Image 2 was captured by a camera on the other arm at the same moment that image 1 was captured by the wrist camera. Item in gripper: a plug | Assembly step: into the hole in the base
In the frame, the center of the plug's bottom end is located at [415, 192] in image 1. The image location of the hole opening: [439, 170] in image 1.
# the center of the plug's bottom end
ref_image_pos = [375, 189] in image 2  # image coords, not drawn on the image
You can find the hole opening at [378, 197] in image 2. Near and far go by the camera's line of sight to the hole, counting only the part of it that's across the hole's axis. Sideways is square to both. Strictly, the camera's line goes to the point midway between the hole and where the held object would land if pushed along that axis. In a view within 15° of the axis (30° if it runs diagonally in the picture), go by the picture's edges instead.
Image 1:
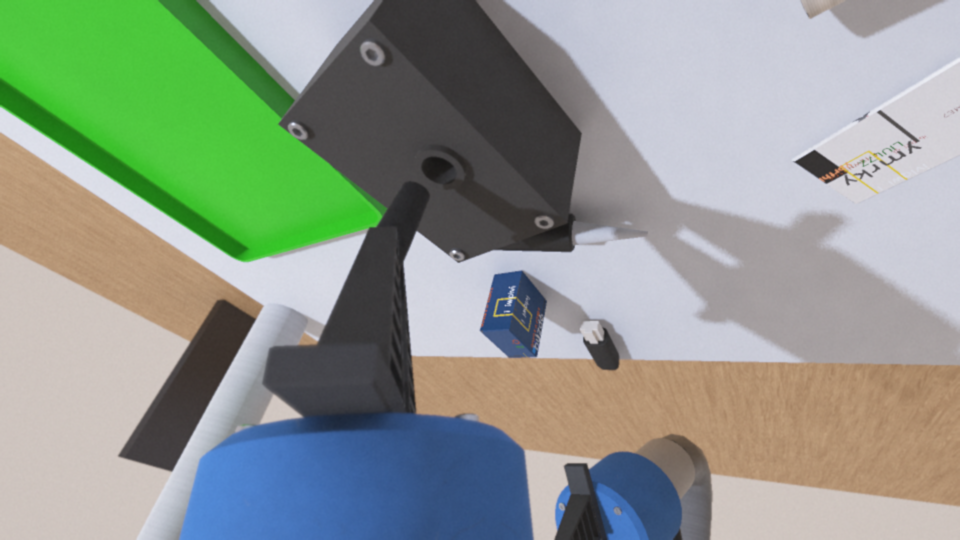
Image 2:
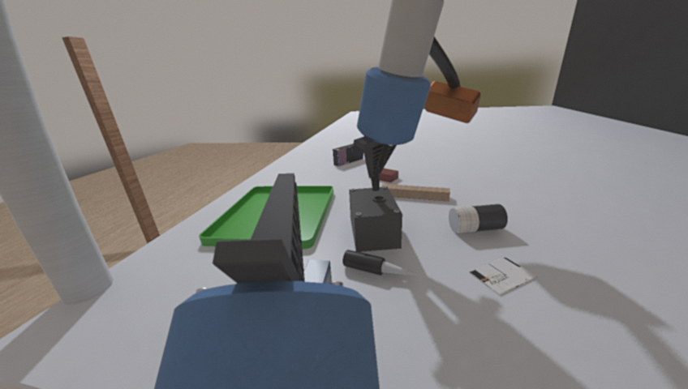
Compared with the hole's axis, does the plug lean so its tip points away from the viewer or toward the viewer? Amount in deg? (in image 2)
1° toward

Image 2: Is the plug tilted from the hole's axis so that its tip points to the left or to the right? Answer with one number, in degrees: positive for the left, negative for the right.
-4

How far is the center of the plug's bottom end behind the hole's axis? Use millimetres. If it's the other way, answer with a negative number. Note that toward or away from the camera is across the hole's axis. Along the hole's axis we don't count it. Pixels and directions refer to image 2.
2.3
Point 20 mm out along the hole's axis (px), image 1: [420, 218]
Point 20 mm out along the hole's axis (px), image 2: [378, 183]
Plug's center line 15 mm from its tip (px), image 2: [375, 178]
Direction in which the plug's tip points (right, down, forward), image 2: [0.11, 0.92, 0.37]
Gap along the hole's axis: 10.2 mm
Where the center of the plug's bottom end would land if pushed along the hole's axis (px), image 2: [375, 197]
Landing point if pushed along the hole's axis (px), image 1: [425, 169]
